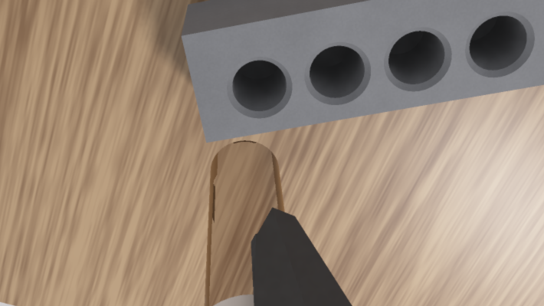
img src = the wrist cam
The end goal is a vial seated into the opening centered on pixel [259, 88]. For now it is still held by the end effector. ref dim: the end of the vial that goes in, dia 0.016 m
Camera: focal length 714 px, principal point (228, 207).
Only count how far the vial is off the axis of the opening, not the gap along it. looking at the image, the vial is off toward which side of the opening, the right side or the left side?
the left side

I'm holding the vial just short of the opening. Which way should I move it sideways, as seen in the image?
Right.

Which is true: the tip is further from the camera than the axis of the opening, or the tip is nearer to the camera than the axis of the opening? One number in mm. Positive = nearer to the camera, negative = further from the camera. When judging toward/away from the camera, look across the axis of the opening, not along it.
9
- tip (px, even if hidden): (244, 169)
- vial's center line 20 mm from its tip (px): (246, 214)
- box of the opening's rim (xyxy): [232, 62, 286, 113]
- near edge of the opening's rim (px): (258, 62)
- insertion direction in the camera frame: [0.01, -0.52, 0.85]
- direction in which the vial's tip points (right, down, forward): [0.00, -0.51, 0.86]
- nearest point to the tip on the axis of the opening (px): (267, 202)
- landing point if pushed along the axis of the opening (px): (242, 62)
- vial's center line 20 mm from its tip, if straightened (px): (245, 215)
